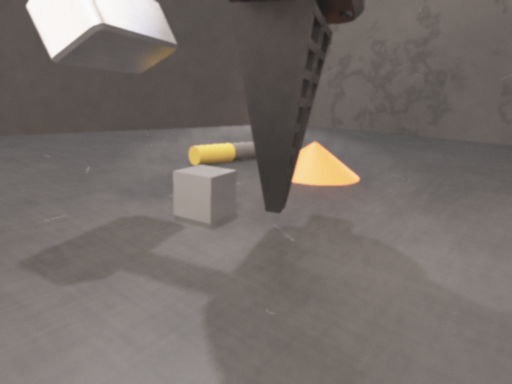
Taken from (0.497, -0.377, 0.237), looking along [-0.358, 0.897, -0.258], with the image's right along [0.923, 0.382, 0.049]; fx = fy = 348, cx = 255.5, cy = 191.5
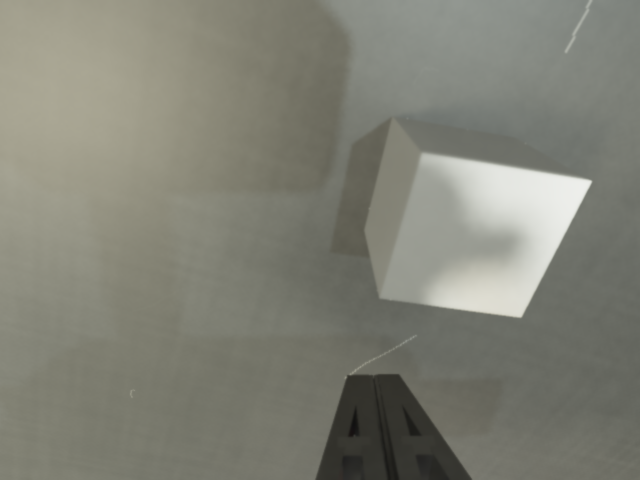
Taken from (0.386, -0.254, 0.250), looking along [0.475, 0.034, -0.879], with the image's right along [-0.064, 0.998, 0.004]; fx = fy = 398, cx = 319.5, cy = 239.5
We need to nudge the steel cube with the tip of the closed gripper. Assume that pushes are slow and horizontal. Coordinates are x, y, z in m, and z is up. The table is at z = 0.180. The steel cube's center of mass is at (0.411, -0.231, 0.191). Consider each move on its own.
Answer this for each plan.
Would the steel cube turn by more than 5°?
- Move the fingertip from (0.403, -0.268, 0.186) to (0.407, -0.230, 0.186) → Yes.
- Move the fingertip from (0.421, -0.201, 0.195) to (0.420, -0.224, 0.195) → Yes.
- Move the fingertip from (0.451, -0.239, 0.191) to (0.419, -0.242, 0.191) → Yes.
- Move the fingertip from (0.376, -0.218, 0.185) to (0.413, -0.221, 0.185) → Yes.
